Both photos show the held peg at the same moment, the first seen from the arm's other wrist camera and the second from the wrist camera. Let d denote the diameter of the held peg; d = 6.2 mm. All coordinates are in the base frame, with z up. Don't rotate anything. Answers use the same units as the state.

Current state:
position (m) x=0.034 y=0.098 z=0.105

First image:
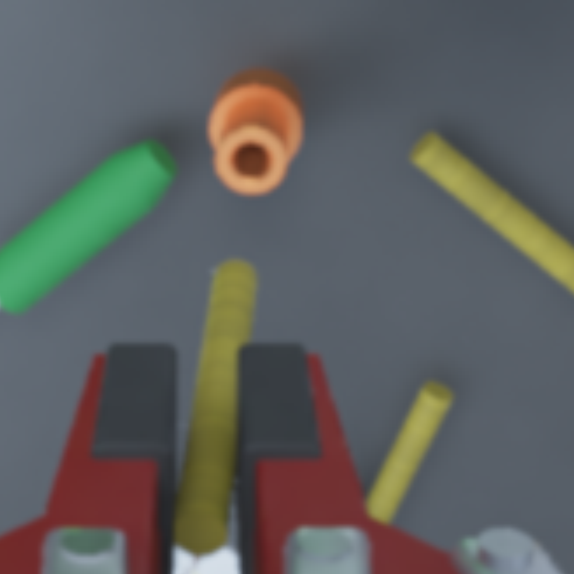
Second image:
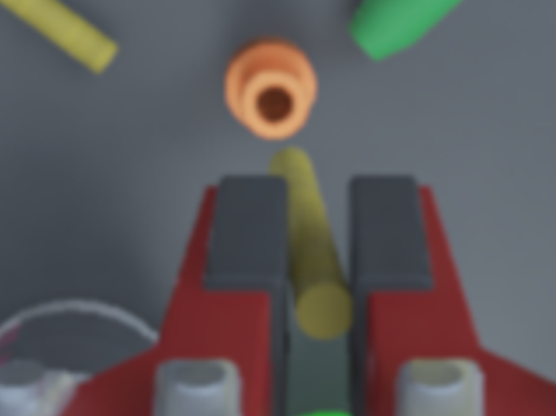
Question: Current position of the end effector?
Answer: x=0.034 y=0.098 z=0.105
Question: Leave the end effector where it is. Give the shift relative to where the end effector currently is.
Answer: x=0.000 y=0.000 z=0.000
